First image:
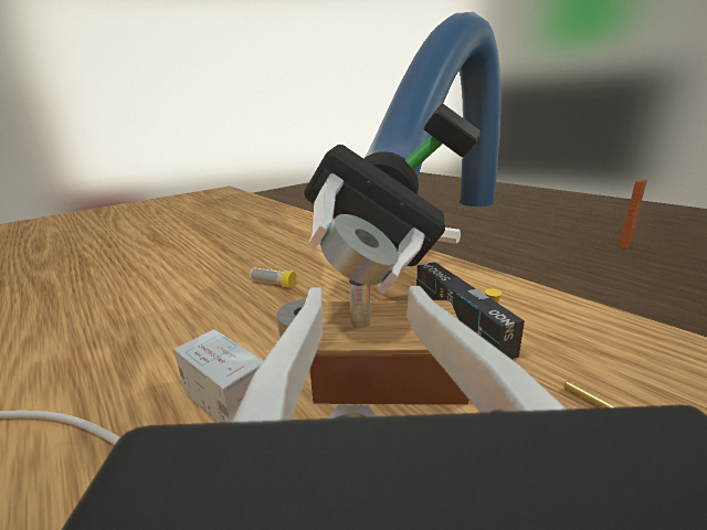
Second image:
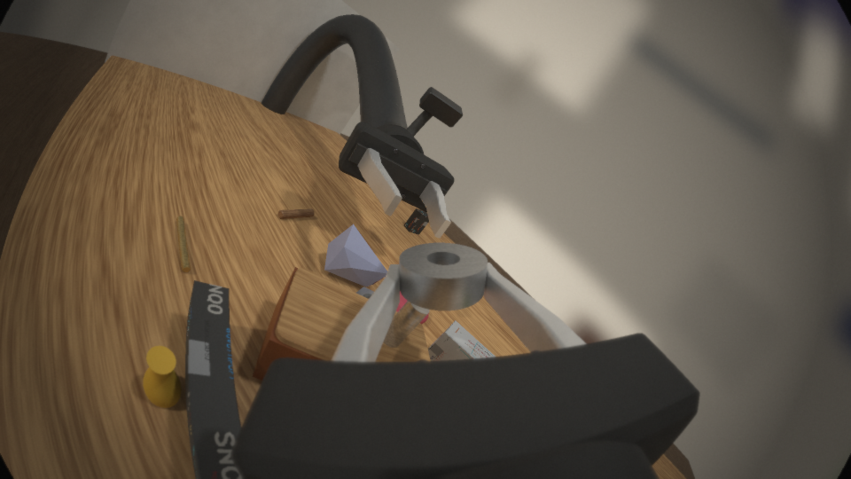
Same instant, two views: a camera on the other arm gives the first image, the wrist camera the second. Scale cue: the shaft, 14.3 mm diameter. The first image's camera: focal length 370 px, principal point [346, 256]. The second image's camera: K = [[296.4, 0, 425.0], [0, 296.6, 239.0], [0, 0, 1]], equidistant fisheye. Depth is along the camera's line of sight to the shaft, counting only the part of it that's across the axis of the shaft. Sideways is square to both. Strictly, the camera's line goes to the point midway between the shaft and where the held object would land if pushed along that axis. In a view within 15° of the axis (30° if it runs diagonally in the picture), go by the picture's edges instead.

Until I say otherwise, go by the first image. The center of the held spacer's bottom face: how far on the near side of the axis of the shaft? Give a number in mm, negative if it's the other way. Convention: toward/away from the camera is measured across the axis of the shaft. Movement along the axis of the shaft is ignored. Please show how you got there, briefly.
The first image: lower end at [352, 259], shaft at [359, 281]
The second image: lower end at [442, 287], shaft at [419, 305]
Let g be the gap along the axis, d the offset away from the first image's camera, and s the offset to the right in the first image
s ≈ -4.2 mm
In the first image it looks 14.9 mm out along the axis: 0.9 g + 0.44 d = 14.9
In the second image it looks 15.9 mm out along the axis: 0.89 g - 0.38 d - 0.26 s = 15.9
Solving: g = 16.6 mm, d = -0.1 mm
Final answer: 0.1
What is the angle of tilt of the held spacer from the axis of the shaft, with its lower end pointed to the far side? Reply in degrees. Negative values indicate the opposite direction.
11
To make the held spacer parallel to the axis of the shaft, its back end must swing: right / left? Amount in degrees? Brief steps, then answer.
Lower end at [352, 259]
10 mm back along its center line: [360, 248]
If it were straight, that would be at [351, 245]
The difference has a component of 8.3 px right
At about 1.52 px/mm, that's 8.3 / 1.52 = 5.5 mm
Its back end leans asin(5.5 / 10) = 33° that way, so its lower end points left
Final answer: 33° left
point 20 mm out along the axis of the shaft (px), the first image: [358, 254]
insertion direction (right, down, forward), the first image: [0.04, 0.93, 0.38]
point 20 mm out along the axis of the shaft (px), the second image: [440, 281]
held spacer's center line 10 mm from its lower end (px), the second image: [442, 272]
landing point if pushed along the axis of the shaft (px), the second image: [425, 307]
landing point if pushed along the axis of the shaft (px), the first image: [353, 281]
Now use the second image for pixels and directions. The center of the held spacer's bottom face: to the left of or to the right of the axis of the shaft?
right
